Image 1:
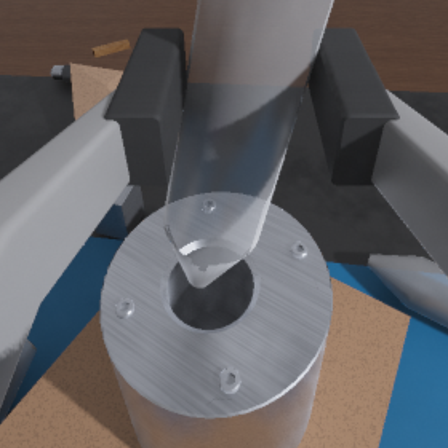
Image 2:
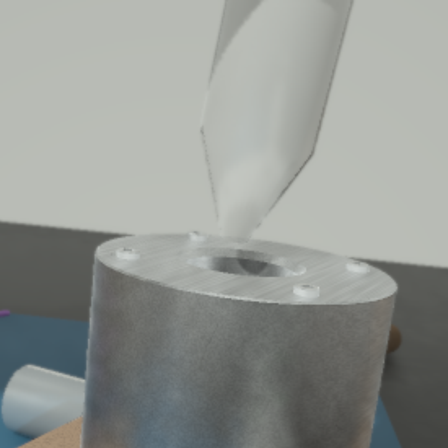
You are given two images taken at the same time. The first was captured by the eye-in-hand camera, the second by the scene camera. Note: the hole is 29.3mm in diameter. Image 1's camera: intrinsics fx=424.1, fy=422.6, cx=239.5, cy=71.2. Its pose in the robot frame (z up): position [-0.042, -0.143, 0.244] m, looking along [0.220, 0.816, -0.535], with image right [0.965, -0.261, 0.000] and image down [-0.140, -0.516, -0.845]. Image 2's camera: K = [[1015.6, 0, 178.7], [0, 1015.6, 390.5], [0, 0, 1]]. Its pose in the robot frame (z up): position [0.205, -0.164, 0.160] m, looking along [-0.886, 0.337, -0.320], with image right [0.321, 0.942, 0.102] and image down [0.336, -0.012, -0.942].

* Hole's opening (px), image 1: (210, 281)
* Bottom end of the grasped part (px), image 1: (199, 277)
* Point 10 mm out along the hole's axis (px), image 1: (209, 263)
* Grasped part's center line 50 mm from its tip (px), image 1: (227, 158)
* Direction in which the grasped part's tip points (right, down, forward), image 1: [-0.20, 0.87, 0.46]
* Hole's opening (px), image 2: (241, 261)
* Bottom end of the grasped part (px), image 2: (234, 237)
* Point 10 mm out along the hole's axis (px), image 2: (246, 222)
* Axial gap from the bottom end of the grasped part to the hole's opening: 5.4 mm
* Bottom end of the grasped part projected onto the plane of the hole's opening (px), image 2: (231, 258)
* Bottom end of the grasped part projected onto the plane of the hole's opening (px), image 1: (200, 287)
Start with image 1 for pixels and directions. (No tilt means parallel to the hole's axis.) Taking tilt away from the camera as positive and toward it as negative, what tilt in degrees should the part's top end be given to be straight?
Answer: -3°
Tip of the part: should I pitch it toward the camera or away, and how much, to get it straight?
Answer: Away, 3°
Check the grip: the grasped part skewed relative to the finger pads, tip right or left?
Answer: Left
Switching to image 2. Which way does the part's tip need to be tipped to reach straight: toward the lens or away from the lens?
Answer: Toward the lens, by 11°.
